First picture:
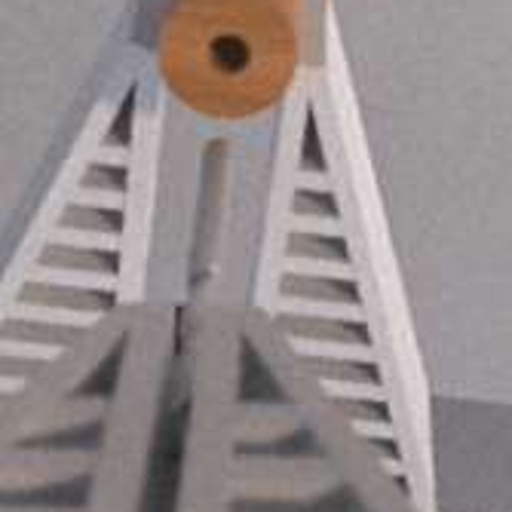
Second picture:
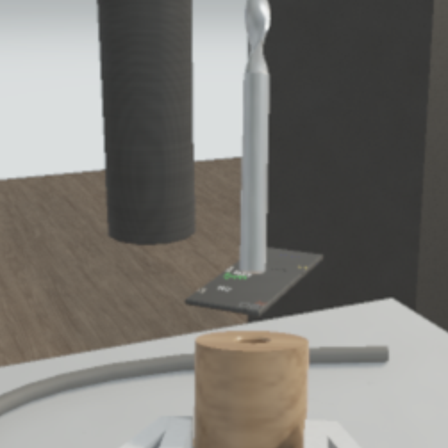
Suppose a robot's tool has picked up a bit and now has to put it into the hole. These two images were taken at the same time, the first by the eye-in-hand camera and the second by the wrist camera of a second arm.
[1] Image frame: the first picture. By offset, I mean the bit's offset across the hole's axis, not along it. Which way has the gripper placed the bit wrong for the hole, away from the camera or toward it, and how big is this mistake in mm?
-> Away from the camera, 6 mm.
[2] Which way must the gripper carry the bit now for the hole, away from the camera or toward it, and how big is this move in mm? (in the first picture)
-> Toward the camera, 6 mm.
